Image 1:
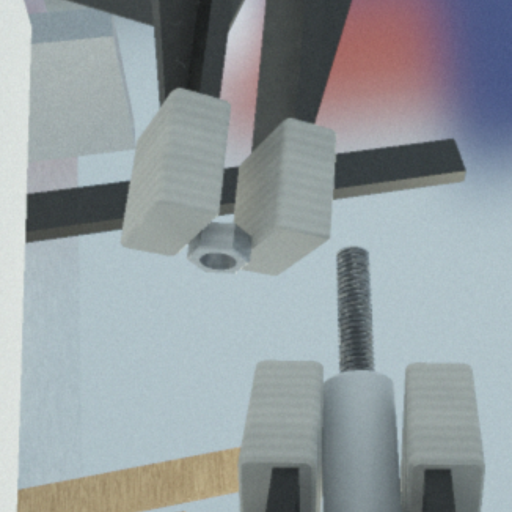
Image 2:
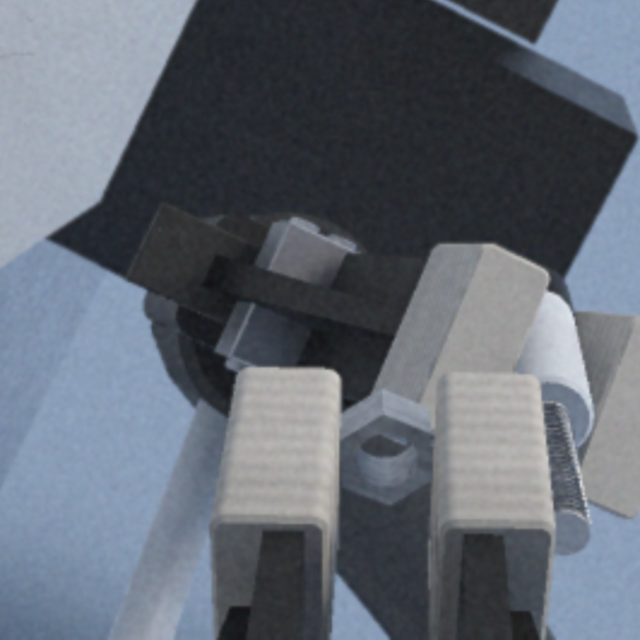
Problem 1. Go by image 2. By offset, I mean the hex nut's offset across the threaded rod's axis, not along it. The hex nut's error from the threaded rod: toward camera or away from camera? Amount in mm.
Toward camera, 14.4 mm.
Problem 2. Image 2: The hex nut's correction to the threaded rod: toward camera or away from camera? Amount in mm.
Away from camera, 14.4 mm.
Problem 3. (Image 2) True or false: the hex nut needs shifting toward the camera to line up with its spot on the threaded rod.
False
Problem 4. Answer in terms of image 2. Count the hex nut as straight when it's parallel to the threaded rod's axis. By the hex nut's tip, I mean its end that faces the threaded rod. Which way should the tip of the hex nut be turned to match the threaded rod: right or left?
Right
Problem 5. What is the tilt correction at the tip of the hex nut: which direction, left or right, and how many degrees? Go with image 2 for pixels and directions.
Right, 3.0°
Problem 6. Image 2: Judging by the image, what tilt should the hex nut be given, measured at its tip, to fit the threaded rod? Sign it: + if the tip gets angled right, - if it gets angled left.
3.0°
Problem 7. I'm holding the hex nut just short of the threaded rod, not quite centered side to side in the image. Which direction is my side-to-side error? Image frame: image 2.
Leftward.
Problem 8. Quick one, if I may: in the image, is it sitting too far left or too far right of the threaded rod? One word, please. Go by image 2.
left
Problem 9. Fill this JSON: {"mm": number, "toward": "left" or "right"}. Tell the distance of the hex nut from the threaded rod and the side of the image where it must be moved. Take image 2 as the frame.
{"mm": 18.8, "toward": "right"}
